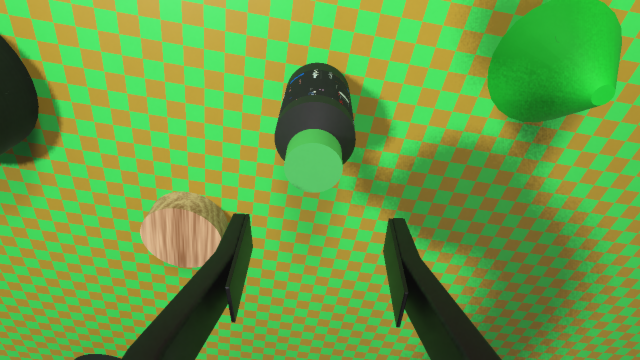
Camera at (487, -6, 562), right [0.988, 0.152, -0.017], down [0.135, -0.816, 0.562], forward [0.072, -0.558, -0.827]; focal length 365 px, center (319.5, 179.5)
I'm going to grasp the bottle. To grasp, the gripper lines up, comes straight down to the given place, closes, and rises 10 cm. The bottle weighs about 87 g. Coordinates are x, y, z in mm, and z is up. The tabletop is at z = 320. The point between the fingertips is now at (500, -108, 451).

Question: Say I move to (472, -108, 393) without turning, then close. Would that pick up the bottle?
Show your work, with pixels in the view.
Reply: Open fingertips: (218, 151) and (321, 154)
Their height above the table: 73 mm
Way in: a finger hits the bottle at (323, 162).
Answer: No.
